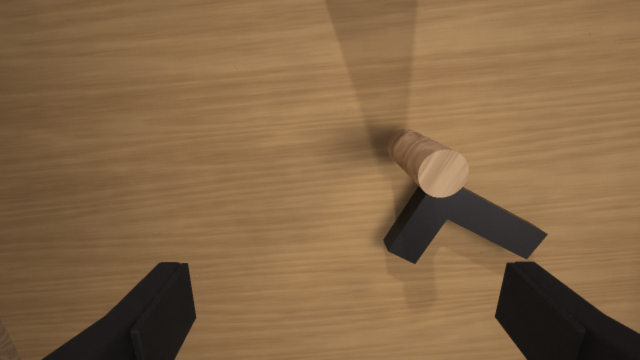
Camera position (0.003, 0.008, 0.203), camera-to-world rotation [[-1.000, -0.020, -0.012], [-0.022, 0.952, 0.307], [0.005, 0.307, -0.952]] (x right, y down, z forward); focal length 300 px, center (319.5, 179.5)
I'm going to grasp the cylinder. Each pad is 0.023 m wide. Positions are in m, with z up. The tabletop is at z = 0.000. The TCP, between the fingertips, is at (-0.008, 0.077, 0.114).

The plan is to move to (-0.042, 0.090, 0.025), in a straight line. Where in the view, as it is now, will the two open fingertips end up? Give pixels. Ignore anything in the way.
(302, 218) and (467, 218)

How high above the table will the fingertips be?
0.025 m

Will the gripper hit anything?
No

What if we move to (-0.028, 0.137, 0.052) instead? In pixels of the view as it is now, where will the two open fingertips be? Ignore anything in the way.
(277, 305) and (453, 305)
